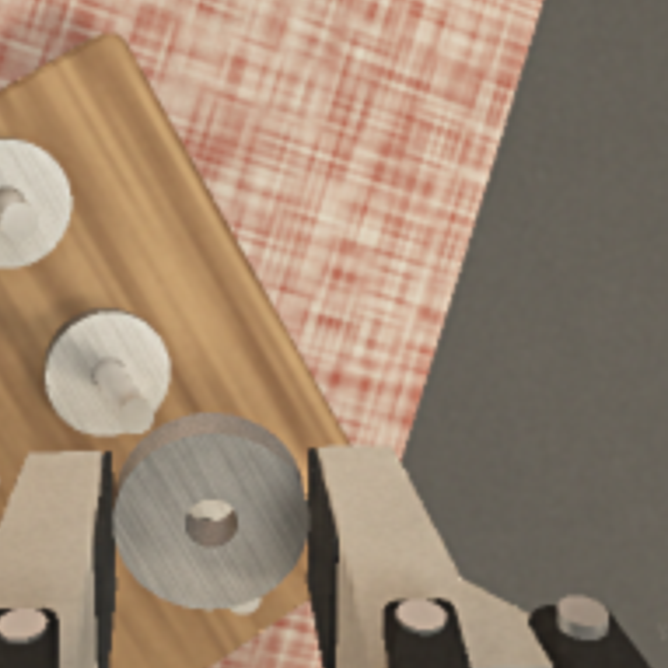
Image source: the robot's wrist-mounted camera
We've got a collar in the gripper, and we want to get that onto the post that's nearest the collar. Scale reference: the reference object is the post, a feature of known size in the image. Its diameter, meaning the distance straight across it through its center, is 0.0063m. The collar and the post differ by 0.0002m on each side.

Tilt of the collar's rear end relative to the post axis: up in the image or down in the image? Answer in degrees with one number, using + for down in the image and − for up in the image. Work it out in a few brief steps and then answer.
Leading end at [210, 498]
10 mm back along its center line: [212, 540]
If it were straight, that would be at [230, 526]
The difference has a component of 13.4 px down in the image
At about 7.87 px/mm, that's 13.4 / 7.87 = 1.7 mm
Its rear end leans asin(1.7 / 10) = 10° that way, so its leading end points up in the image
=> 10

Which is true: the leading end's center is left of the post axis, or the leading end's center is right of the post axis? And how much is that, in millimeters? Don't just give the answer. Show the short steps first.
Leading end at [210, 498], post at [136, 416]
Gap along the axis ≈ 48.3 mm
Pushed straight on, it lands at [141, 401]
Its miss has a component of 5.2 px right
Scale that way ≈ 5.69 px/mm
Offset = 5.2 / 5.69 = 0.9 mm
=> right, 0.9 mm

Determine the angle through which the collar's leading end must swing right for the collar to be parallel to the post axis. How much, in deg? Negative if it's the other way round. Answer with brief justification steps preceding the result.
Leading end at [210, 498]
10 mm back along its center line: [212, 540]
If it were straight, that would be at [230, 526]
The difference has a component of 16.9 px left
At about 7.86 px/mm, that's 16.9 / 7.86 = 2.2 mm
Its rear end leans asin(2.2 / 10) = 13° that way, so its leading end points right
=> -13

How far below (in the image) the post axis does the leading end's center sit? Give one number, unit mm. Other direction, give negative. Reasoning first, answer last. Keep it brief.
Leading end at [210, 498], post at [136, 416]
Gap along the axis ≈ 48.3 mm
Pushed straight on, it lands at [141, 401]
Its miss has a component of 14.7 px up in the image
Scale that way ≈ 5.66 px/mm
Offset = 14.7 / 5.66 = 2.6 mm
=> -2.6
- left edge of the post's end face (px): [118, 417]
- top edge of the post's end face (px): [136, 398]
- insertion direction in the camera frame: [-0.24, -0.08, 0.97]
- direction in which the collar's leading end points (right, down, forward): [-0.02, -0.25, 0.97]
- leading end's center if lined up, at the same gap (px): [203, 518]
